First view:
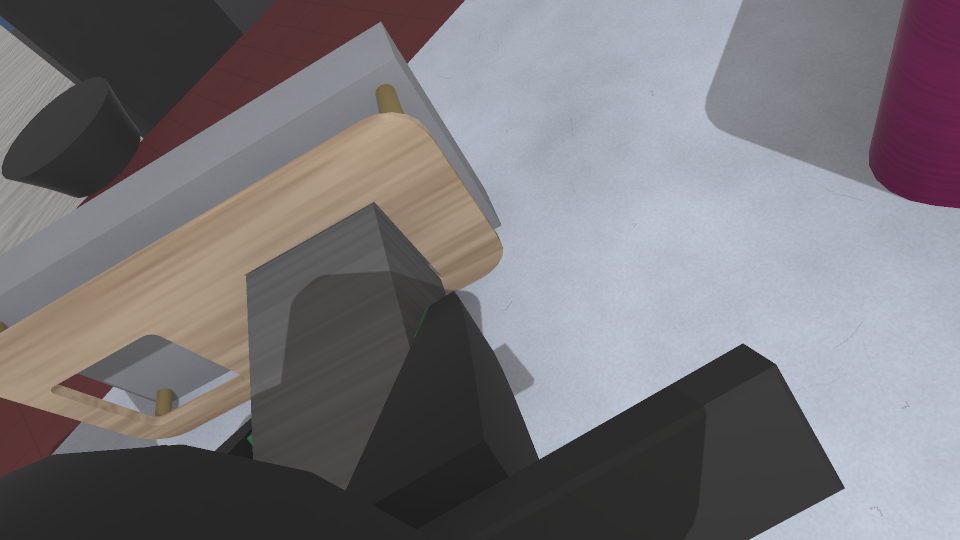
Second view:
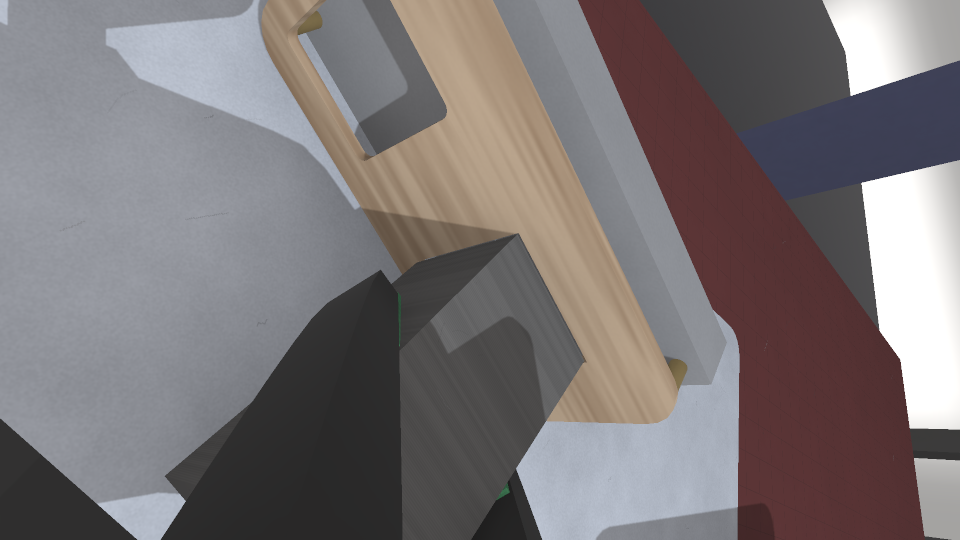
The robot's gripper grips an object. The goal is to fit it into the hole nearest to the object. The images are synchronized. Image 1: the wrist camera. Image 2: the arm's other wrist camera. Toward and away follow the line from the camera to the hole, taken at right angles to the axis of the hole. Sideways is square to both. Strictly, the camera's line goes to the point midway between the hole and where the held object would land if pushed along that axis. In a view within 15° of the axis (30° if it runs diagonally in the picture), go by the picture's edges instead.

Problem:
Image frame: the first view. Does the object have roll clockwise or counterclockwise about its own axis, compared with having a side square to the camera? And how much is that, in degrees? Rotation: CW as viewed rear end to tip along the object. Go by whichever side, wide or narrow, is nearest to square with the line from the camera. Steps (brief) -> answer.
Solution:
Across its tip, its midline runs from x=294, y=308 to x=410, y=245
Square to the camera, that would run from x=279, y=291 to x=418, y=264
So it's rolled about 27° counterclockwise
So: counterclockwise, 27 degrees

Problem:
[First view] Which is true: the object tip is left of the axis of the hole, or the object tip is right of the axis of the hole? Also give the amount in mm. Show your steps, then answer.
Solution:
Tip at x=351, y=277, hole at x=351, y=276
Gap along the axis ≈ 0.2 mm
Pushed straight in, it lands at x=351, y=277
Its miss has a component of 0.9 px left
Scale that way ≈ 3.64 px/mm
Offset = 0.9 / 3.64 = 0.2 mm
So: left, 0.2 mm

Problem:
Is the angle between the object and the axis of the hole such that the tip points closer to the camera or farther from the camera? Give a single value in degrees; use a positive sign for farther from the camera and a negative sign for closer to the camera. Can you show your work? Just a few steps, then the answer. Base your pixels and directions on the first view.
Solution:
If it were straight, the object would be seen about 49° from end-on
It's seen about 49° from end-on
Its rear end leans 49 - 49 = 0°
So: 0

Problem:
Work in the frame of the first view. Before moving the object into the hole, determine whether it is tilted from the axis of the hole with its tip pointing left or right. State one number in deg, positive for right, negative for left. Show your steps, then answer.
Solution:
Tip at x=351, y=277
30 mm back along its center line: x=368, y=367
If it were straight, that would be at x=369, y=367
The difference has a component of 0.1 px left
At about 4.13 px/mm, that's 0.1 / 4.13 = 0.0 mm
Its rear end leans asin(0.0 / 30) = 0° that way
So: 0

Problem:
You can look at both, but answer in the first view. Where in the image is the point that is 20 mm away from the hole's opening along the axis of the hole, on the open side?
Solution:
x=363, y=334

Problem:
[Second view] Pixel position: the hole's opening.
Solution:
x=496, y=309

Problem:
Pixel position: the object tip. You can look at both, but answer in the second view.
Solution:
x=496, y=309

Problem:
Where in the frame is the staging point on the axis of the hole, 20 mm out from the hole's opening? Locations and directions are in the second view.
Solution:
x=456, y=354

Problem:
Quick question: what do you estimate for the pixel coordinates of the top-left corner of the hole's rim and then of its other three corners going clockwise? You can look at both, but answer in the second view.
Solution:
x=415, y=261, x=518, y=232, x=587, y=362, x=479, y=368

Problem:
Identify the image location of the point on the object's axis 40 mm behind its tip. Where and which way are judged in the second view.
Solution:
x=406, y=409

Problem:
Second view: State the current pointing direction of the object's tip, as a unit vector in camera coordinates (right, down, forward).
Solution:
[0.53, -0.52, 0.67]

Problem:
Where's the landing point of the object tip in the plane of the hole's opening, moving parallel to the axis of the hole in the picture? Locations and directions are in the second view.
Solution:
x=496, y=308
